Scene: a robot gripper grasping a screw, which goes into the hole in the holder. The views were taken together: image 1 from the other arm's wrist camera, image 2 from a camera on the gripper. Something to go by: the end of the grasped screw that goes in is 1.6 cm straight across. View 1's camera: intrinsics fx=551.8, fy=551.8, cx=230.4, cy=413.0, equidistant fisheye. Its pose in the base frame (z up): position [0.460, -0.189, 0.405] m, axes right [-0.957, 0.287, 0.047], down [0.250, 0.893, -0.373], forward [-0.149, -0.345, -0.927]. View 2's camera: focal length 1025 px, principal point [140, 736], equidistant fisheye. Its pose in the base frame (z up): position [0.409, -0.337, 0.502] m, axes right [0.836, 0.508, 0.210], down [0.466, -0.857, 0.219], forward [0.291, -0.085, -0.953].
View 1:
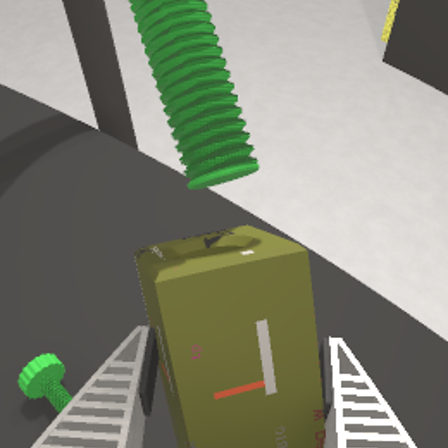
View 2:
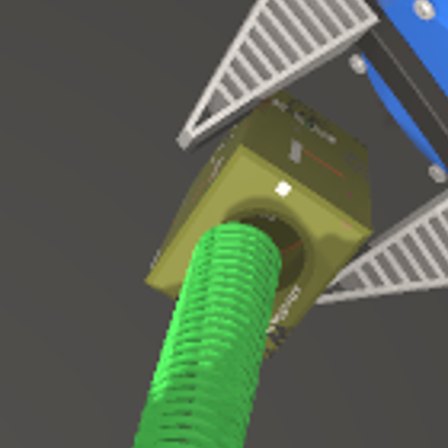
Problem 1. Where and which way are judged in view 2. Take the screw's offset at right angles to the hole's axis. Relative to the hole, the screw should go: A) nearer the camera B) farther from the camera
B
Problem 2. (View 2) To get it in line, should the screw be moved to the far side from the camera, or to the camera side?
To the far side from the camera, 4.5 mm.
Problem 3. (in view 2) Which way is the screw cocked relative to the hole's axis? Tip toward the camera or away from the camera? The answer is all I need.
toward
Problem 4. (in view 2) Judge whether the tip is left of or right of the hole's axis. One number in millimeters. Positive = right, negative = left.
-4.3
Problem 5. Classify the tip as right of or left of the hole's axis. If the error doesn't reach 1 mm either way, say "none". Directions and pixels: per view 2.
left
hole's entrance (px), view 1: [206, 246]
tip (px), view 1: [224, 179]
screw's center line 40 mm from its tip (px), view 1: [170, 11]
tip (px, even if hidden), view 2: [237, 256]
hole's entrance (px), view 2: [261, 258]
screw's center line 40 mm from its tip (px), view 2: [202, 395]
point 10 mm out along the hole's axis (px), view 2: [257, 276]
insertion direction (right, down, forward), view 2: [0.18, -0.73, 0.66]
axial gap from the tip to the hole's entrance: 13.8 mm
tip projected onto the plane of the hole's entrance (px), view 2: [244, 232]
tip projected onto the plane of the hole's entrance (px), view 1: [234, 243]
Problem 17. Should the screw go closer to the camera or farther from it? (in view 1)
Farther
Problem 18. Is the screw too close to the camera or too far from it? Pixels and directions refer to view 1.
Too close
